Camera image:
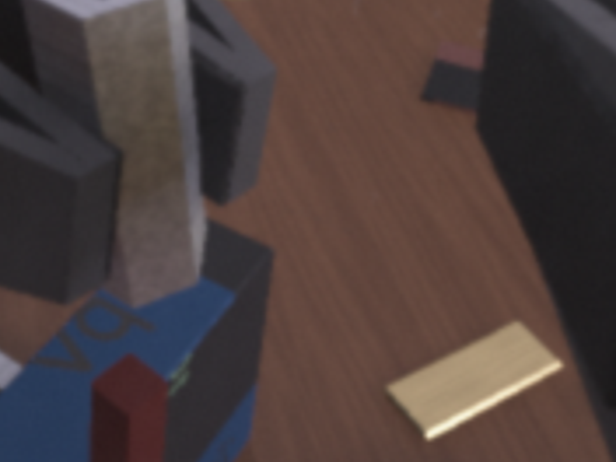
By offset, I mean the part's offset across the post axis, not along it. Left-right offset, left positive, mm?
-1.0 mm
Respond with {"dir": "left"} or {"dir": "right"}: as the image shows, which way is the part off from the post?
{"dir": "right"}
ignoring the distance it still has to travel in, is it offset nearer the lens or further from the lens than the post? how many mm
further from the lens, 1.1 mm
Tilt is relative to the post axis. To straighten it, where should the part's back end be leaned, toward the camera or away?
It should be leaned away from the camera.
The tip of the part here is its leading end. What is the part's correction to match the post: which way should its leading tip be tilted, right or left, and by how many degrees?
Left, 7 degrees
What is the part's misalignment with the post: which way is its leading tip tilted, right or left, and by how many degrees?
Right, 7 degrees
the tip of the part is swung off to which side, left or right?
right
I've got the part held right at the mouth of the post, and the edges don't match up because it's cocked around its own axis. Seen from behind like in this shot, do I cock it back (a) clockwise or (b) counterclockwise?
a
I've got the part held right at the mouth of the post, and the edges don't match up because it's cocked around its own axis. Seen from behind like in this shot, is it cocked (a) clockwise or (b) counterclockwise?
b
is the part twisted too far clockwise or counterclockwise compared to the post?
counterclockwise
